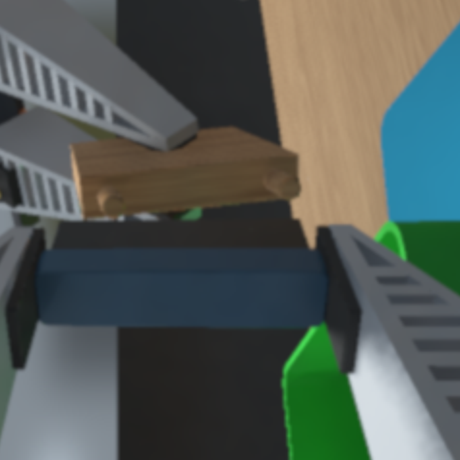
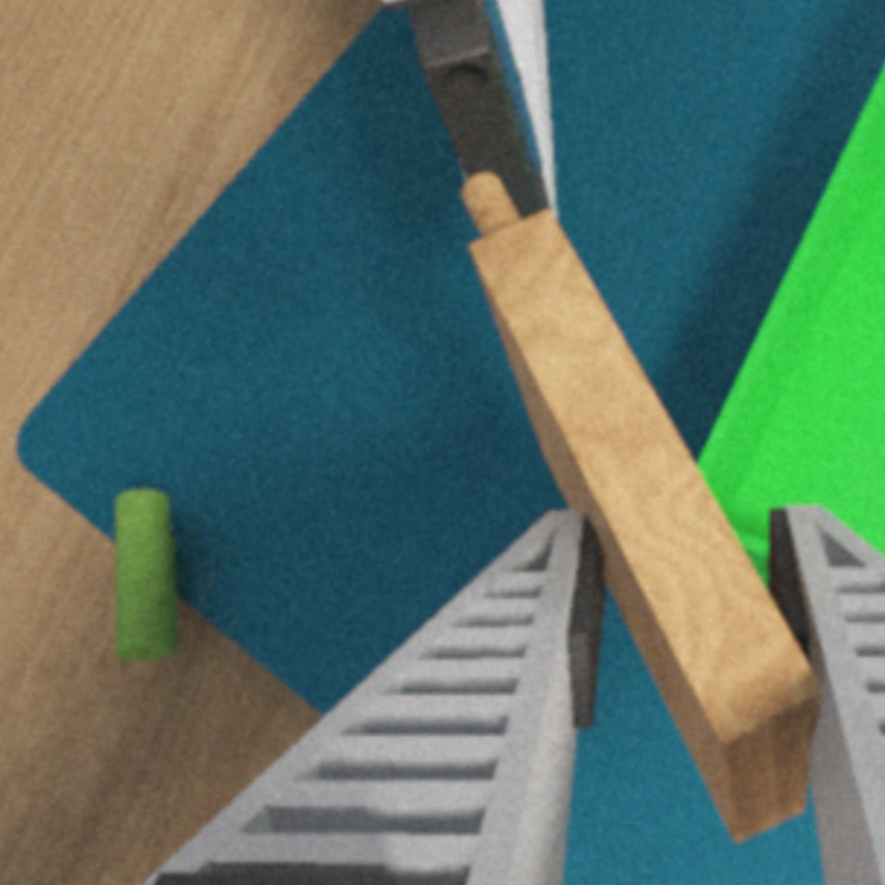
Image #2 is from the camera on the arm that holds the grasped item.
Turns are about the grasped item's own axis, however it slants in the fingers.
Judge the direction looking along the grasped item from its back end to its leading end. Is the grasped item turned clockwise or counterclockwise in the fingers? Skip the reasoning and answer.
Counterclockwise
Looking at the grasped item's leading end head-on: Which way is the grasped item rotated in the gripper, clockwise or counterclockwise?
Clockwise
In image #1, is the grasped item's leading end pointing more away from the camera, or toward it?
Toward
